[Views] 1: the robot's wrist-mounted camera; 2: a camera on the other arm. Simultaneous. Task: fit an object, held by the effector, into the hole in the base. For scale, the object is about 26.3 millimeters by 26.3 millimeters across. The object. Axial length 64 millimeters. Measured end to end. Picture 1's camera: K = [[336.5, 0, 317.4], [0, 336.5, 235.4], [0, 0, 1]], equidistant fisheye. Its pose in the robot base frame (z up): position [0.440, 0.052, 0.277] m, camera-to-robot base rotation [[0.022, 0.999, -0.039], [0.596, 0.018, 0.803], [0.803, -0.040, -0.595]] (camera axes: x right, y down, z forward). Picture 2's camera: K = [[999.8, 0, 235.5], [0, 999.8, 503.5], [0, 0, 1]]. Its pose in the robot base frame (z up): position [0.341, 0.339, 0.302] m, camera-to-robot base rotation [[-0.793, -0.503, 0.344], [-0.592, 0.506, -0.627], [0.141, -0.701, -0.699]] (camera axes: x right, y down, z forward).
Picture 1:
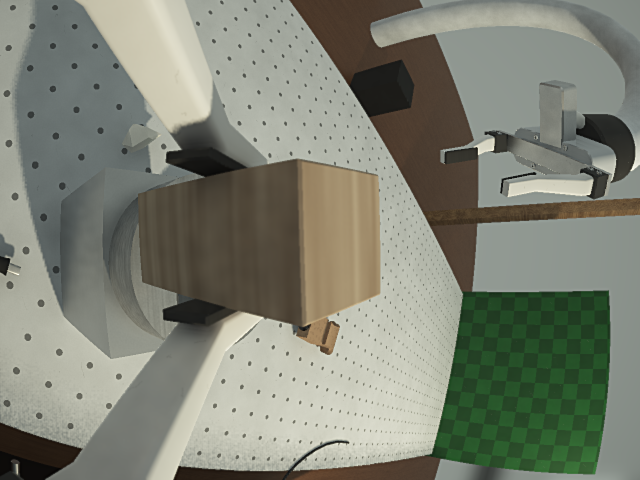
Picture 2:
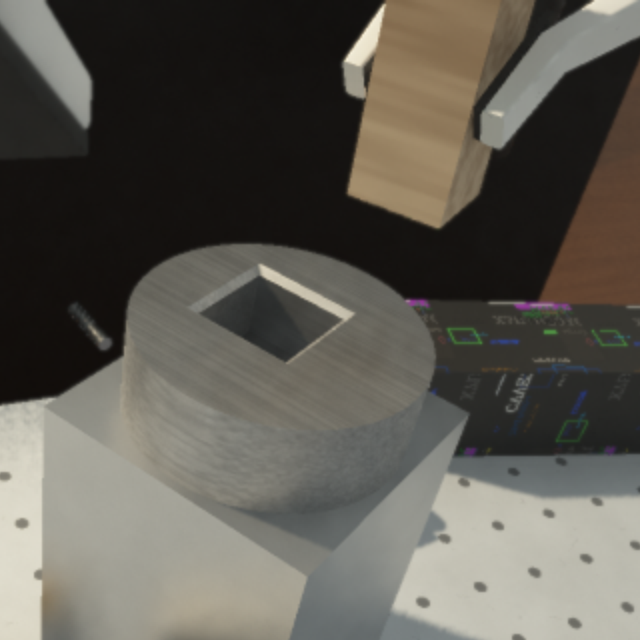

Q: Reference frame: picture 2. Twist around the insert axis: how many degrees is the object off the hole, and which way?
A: 4.1°, counterclockwise
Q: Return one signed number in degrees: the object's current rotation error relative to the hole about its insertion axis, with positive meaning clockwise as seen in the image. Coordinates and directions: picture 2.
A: -4.1
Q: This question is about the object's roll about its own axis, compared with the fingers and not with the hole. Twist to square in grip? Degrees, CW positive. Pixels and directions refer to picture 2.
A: +4.1°
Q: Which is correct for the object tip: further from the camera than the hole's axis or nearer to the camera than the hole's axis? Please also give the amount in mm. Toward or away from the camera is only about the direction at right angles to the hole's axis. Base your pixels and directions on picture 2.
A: further, 22.3 mm
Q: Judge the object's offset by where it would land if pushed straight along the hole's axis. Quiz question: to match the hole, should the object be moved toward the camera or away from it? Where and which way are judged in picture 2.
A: Toward it
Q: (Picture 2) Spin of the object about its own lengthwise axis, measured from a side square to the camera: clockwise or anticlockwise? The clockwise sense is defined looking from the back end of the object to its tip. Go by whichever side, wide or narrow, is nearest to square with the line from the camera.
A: clockwise
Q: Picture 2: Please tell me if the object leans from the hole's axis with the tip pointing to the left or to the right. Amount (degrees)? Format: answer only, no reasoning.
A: right, 2.2°
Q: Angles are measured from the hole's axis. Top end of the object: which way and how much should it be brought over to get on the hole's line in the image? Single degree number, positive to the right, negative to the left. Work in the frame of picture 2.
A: 2.2°
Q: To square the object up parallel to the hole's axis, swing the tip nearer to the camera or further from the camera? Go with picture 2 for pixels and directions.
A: further
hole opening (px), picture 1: (207, 277)
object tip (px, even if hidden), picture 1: (176, 235)
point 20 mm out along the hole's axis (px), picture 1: (235, 280)
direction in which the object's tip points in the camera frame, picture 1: [-0.79, -0.01, 0.61]
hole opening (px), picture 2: (272, 310)
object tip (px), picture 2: (413, 195)
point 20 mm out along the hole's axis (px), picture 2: (285, 245)
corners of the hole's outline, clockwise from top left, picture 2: (197, 307), (260, 268), (345, 313), (286, 357)
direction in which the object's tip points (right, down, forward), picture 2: [-0.11, 0.73, 0.67]
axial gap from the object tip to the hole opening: 29.9 mm
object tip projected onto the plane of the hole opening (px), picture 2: (385, 292)
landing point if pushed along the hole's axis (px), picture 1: (140, 238)
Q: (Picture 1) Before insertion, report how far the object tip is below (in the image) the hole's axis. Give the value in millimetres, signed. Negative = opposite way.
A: -15.1
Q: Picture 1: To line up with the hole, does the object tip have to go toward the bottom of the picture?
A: yes
